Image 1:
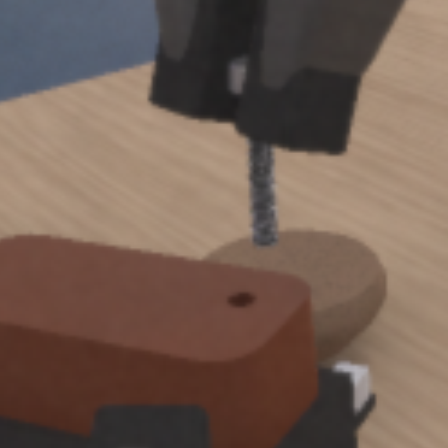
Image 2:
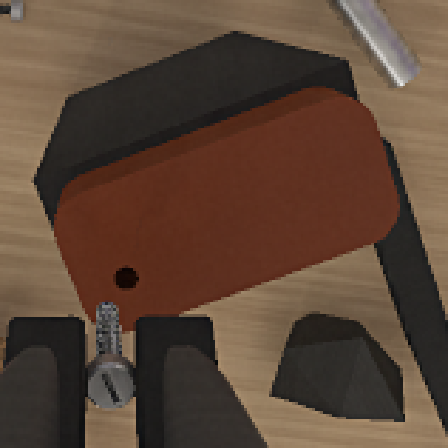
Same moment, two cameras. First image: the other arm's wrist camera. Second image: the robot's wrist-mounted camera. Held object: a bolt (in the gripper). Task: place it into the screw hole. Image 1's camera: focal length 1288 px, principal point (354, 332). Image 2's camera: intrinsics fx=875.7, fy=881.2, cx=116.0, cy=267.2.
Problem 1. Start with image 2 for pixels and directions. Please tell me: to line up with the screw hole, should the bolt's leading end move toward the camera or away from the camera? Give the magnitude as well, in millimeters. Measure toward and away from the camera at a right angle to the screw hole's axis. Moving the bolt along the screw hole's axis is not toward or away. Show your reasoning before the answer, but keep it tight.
Image 2: tip at (107, 311), screw hole at (126, 278)
Image 1: tip at (265, 243), screw hole at (241, 299)
Let g be the gap along the axis, d the offset away from image 2's camera, and s the offset to the right in image 2
s ≈ -2.7 mm
In image 2 it looks 4.1 mm out along the axis: 0.3 g + 0.95 d + 0.03 s = 4.1
In image 1 it looks 5.9 mm out along the axis: 0.88 g + 0.29 d + 0.36 s = 5.9
Solving: g = 7.1 mm, d = 2.2 mm
Final answer: toward, 2.2 mm
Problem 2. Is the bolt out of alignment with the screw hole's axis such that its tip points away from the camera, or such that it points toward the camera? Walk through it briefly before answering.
If it were straight, the bolt would be seen about 20° from end-on
It's seen about 24° from end-on
Its rear end leans 24 - 20 = 4° away from the camera, so its tip points toward the camera
Final answer: toward
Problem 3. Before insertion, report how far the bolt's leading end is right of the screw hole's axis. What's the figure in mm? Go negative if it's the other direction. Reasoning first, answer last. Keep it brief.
Tip at (107, 311), screw hole at (126, 278)
Gap along the axis ≈ 7.0 mm
Pushed straight in, it lands at (107, 294)
Its miss has a component of 19.4 px left
Scale that way ≈ 7.28 px/mm
Offset = 19.4 / 7.28 = 2.7 mm
Final answer: -2.7
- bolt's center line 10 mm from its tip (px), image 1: (260, 156)
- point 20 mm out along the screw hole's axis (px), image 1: (222, 132)
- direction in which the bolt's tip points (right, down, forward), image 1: [0.02, 0.90, 0.44]
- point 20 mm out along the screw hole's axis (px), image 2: (129, 331)
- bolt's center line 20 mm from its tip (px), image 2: (110, 386)
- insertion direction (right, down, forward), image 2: [-0.01, -0.29, 0.96]
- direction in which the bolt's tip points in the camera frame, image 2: [-0.03, -0.36, 0.93]
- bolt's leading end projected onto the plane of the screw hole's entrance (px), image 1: (271, 299)
